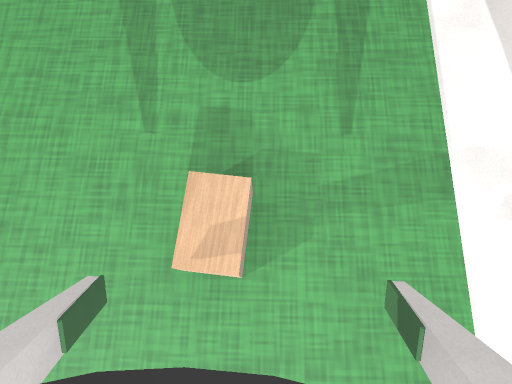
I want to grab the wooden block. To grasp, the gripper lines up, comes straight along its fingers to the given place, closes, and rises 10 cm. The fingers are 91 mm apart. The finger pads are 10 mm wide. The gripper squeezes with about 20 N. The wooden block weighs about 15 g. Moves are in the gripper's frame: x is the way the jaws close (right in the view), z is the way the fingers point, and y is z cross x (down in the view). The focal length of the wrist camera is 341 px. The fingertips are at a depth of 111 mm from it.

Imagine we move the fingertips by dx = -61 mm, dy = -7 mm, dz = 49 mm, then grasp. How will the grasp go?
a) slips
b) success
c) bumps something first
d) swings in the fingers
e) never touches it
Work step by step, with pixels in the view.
Open fingertips: (22, 217) and (216, 220)
Their height above the table: 6 mm
Way in: a finger hits the wooden block at (210, 249).
Answer: c
